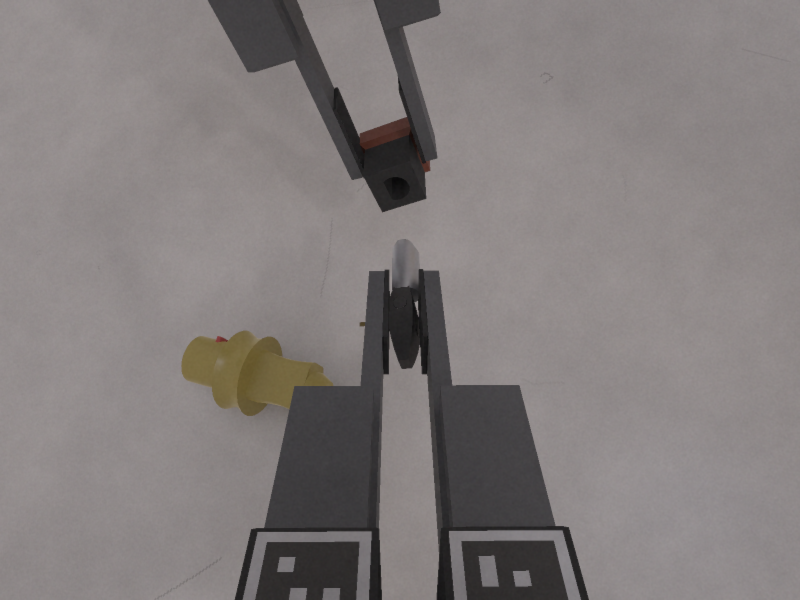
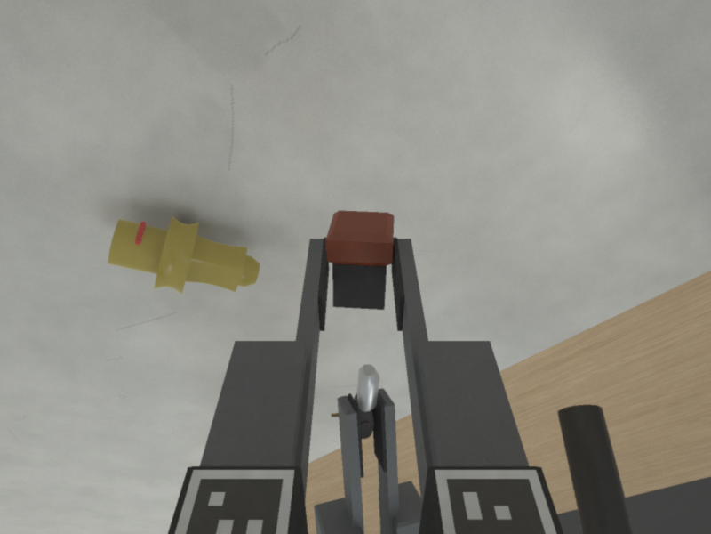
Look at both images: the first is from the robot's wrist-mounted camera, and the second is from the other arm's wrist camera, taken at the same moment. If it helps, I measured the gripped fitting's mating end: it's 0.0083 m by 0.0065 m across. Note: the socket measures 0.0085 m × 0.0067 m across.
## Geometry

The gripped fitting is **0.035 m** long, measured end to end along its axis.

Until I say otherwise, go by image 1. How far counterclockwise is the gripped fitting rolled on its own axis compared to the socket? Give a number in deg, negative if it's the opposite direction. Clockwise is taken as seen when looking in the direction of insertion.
-10
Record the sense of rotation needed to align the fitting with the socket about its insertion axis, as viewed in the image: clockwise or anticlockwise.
anticlockwise
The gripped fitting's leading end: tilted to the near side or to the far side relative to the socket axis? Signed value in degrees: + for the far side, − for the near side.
-9
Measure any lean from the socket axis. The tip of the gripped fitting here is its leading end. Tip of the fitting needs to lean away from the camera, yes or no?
Yes
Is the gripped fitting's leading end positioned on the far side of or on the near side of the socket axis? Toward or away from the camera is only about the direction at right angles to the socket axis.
near side
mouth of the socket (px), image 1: (395, 188)
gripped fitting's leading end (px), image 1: (403, 244)
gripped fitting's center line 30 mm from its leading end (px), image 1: (404, 344)
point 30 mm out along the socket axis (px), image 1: (395, 258)
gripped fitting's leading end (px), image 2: (367, 370)
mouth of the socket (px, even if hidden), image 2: (360, 295)
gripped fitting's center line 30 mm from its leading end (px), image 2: (362, 424)
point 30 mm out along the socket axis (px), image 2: (359, 373)
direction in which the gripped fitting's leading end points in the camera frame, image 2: [0.05, -0.78, -0.62]
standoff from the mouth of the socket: 27 mm
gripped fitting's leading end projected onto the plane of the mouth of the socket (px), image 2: (369, 298)
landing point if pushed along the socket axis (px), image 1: (402, 182)
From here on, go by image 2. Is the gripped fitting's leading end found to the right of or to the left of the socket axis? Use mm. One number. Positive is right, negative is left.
3
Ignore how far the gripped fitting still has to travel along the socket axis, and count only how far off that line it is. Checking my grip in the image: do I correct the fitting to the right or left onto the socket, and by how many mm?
Left, 3 mm
